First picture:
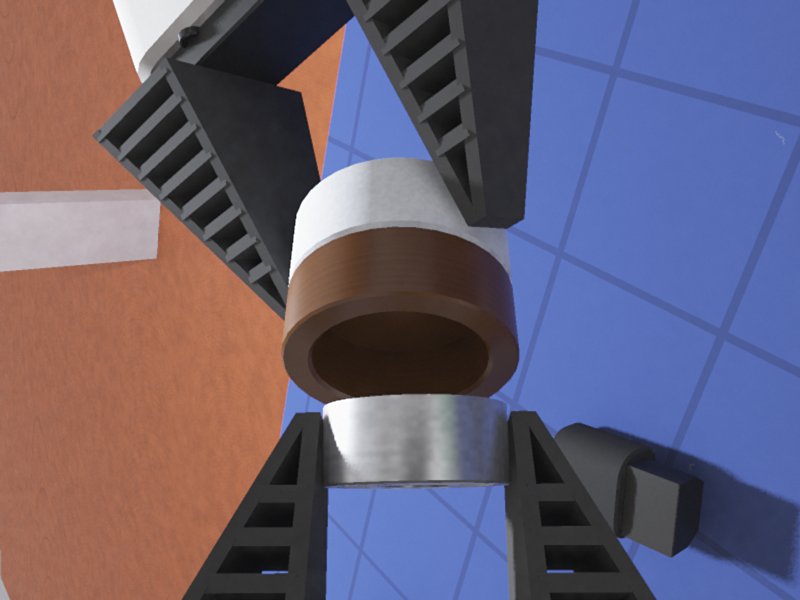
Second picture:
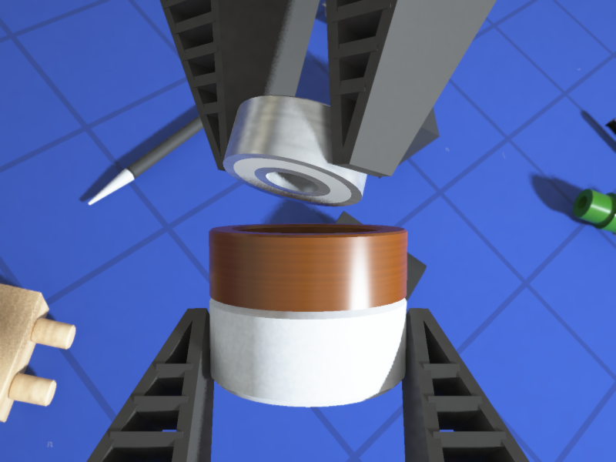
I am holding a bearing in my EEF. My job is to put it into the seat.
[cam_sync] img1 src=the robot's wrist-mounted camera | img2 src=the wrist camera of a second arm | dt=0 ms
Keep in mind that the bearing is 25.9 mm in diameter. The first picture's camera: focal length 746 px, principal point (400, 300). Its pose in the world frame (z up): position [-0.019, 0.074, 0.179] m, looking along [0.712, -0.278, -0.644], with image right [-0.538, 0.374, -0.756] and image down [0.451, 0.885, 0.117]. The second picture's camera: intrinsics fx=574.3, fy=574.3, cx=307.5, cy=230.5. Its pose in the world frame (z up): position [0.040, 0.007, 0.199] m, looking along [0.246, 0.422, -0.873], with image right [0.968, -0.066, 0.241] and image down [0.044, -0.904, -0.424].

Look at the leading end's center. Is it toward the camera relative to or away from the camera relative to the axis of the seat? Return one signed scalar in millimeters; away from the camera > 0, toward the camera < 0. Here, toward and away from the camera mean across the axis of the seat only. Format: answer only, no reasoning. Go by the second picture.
0.1
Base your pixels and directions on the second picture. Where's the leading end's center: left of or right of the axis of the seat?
left
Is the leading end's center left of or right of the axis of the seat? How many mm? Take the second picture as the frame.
left, 2.9 mm
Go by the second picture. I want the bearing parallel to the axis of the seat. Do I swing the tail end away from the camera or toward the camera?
toward
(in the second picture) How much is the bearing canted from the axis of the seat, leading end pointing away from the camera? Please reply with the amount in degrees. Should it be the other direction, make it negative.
-16
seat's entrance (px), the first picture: (400, 364)
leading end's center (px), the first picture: (414, 408)
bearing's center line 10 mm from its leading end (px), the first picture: (416, 480)
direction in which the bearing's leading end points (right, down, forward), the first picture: [-0.01, -0.96, 0.27]
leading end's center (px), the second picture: (292, 182)
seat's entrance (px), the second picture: (307, 228)
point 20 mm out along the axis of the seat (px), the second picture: (308, 117)
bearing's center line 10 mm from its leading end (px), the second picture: (304, 132)
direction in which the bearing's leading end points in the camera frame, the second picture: [-0.23, 0.95, -0.21]
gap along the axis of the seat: 8.3 mm
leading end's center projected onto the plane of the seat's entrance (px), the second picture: (292, 228)
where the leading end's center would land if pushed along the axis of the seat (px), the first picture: (414, 358)
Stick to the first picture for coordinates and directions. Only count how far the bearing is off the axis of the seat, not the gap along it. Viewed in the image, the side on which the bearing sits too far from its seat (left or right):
Right
